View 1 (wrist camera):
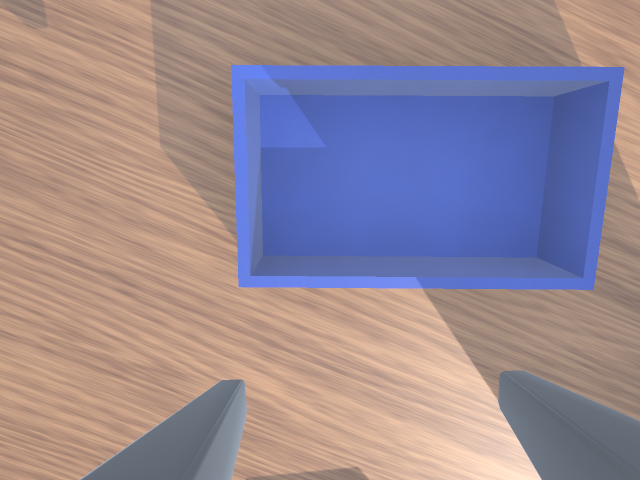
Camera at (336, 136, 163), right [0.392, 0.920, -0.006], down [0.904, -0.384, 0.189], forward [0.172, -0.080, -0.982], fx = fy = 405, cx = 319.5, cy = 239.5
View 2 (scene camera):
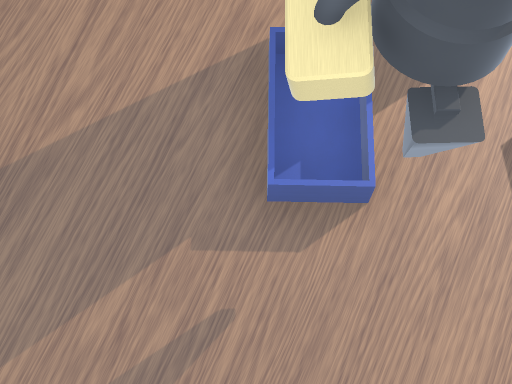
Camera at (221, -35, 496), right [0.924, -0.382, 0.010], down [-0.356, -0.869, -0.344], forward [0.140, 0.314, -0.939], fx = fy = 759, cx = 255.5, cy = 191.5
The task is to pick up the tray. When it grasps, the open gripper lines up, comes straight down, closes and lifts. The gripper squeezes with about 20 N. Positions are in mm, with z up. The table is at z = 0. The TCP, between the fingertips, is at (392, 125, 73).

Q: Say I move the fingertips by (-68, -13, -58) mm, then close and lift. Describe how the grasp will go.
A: It's held firmly, and lifts cleanly.

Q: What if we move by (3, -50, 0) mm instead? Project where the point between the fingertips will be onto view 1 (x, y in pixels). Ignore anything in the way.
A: (193, 472)

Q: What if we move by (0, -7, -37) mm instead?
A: (338, 338)
